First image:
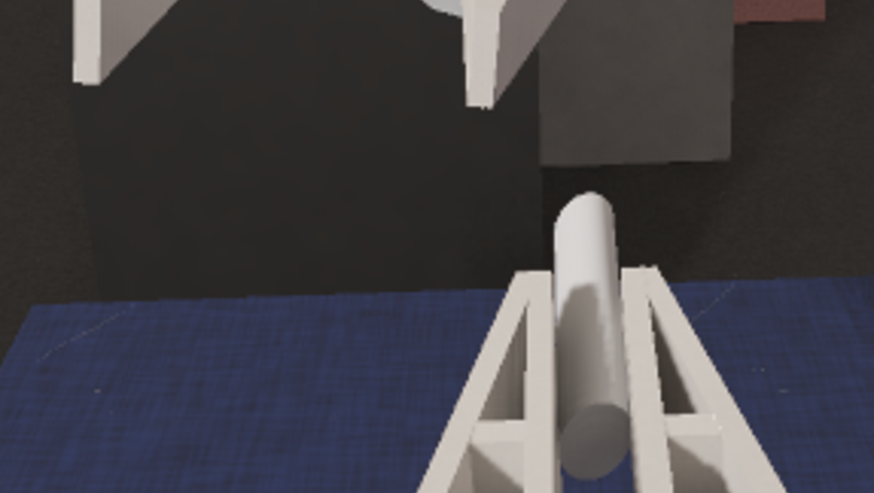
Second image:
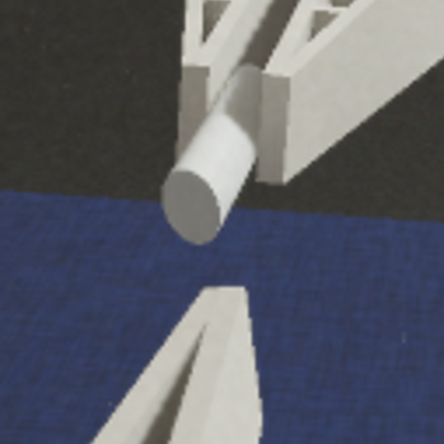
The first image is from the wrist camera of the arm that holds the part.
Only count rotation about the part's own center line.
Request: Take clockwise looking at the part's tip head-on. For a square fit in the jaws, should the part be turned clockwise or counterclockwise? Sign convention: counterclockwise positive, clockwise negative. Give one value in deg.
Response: -23
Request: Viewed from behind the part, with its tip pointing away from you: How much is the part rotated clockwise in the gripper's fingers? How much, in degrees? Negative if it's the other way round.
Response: 23
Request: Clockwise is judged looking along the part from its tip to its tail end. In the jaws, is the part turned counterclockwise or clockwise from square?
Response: counterclockwise
